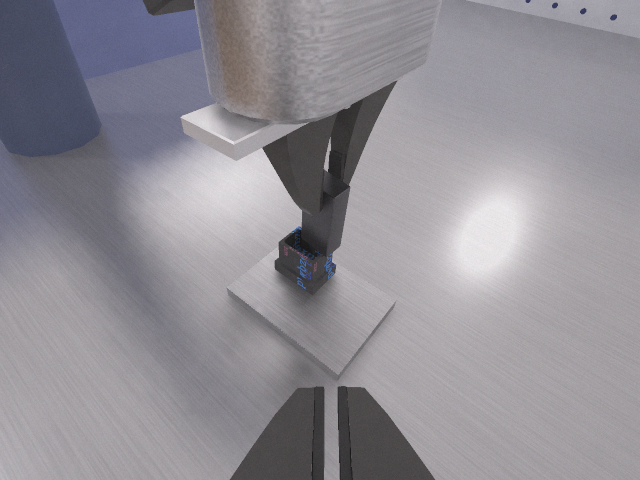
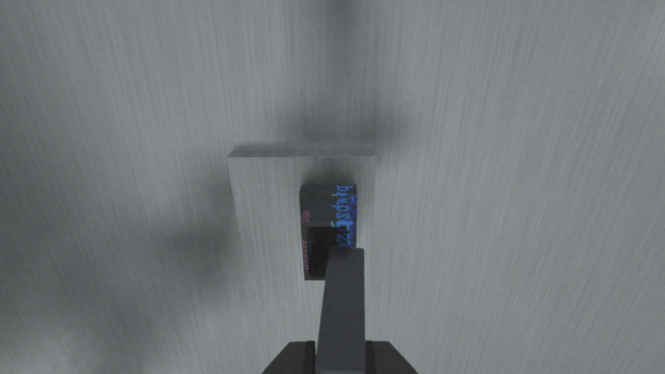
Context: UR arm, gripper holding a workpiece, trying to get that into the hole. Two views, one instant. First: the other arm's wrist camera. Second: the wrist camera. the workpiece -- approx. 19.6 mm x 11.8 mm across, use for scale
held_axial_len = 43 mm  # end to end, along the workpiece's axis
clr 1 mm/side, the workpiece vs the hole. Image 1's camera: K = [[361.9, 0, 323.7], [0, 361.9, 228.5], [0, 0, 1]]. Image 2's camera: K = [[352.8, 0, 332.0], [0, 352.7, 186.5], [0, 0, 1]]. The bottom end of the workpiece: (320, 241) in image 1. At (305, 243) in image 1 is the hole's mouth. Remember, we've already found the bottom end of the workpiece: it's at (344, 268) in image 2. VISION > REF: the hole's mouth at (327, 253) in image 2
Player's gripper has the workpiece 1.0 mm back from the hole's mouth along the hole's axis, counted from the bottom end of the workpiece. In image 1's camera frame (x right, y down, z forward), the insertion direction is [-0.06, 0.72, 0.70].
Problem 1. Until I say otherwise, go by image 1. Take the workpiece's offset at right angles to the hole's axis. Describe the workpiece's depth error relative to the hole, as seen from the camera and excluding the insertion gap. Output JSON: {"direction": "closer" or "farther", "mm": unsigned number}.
{"direction": "farther", "mm": 1.3}
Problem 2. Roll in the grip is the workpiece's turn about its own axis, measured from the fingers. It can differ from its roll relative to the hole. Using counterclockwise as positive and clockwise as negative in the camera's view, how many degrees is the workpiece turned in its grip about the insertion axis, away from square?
-4°
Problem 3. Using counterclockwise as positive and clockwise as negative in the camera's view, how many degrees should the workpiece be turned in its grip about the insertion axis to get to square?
+4°
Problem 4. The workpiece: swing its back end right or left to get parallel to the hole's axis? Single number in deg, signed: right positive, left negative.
-1
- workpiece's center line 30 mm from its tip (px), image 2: (340, 345)
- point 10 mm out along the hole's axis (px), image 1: (306, 230)
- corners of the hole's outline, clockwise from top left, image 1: (282, 241), (299, 228), (329, 246), (313, 260)
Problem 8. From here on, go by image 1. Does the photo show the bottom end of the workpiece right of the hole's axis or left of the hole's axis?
right
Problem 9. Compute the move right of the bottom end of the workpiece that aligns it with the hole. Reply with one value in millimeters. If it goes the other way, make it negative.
-8.0
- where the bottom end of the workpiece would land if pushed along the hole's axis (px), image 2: (344, 266)
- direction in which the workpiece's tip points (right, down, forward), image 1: [-0.07, 0.66, 0.75]
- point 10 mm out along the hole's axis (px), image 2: (326, 272)
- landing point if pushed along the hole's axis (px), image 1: (320, 242)
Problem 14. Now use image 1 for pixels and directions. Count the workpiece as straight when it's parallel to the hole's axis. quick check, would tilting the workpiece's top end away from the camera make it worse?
no
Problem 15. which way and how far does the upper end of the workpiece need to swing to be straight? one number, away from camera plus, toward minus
+4°
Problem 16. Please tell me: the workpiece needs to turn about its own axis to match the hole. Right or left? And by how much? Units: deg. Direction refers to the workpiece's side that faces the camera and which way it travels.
right, 4°
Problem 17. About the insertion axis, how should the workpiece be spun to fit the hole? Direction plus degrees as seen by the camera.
CCW 4°
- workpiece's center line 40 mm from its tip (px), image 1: (326, 187)
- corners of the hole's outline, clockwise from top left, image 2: (305, 226), (347, 226), (347, 277), (308, 277)
